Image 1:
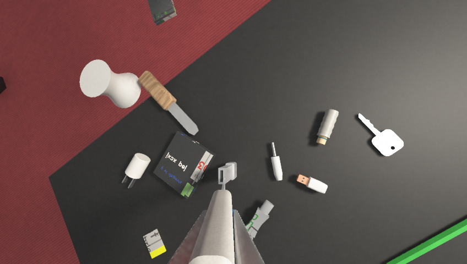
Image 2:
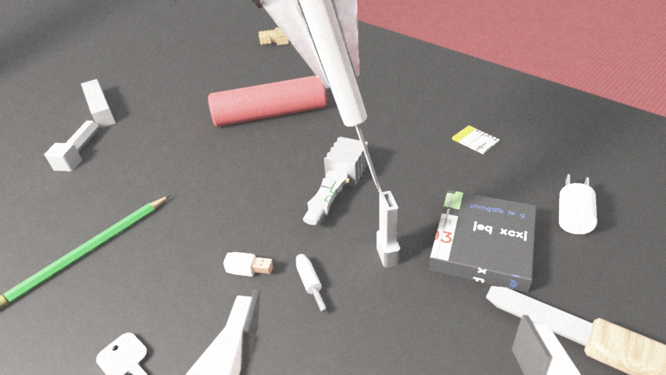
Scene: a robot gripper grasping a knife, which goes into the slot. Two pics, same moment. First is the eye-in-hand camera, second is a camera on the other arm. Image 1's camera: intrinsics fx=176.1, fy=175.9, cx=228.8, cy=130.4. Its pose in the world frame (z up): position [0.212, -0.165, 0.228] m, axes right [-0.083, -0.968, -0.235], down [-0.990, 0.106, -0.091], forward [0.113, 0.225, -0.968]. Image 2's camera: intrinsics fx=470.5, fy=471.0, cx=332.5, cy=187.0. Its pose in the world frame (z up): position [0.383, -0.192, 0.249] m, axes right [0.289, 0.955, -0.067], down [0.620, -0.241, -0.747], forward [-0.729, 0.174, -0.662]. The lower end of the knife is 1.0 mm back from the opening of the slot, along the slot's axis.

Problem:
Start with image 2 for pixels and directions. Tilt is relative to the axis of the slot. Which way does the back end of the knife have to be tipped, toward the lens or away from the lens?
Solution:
Away from the lens

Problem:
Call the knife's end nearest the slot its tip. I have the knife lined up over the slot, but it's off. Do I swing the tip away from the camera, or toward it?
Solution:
Toward the camera.
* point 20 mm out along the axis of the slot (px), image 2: x=389, y=175
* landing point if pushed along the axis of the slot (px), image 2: x=380, y=194
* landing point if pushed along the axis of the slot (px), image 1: x=224, y=183
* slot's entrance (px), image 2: x=388, y=200
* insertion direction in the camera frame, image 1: [0.24, 0.09, 0.97]
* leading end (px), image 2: x=380, y=193

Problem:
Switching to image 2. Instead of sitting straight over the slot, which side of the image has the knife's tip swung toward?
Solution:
Right

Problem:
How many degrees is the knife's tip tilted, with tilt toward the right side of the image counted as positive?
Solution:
13°
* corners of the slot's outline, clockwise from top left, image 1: x=220, y=170, x=222, y=170, x=222, y=182, x=220, y=182
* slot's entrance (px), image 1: x=221, y=176
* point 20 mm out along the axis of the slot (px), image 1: x=215, y=179
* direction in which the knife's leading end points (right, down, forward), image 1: [0.00, 0.10, 0.99]

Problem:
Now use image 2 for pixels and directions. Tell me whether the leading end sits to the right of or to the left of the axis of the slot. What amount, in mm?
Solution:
5.3 mm left

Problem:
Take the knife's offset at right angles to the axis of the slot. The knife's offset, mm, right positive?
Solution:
-5.3 mm

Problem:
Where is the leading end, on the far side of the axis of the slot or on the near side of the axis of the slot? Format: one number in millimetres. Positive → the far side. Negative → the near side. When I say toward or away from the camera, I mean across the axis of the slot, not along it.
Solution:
5.5
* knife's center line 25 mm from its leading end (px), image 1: x=223, y=188

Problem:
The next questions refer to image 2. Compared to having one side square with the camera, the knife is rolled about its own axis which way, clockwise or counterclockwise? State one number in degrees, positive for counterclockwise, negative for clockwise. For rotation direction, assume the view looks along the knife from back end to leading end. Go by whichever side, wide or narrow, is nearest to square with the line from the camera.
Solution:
3
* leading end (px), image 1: x=224, y=183
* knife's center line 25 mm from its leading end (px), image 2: x=370, y=164

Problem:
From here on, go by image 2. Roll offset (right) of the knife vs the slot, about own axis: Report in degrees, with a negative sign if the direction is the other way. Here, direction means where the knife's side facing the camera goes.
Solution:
0

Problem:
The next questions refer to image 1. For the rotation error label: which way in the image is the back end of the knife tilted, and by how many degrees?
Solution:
Right, 14°
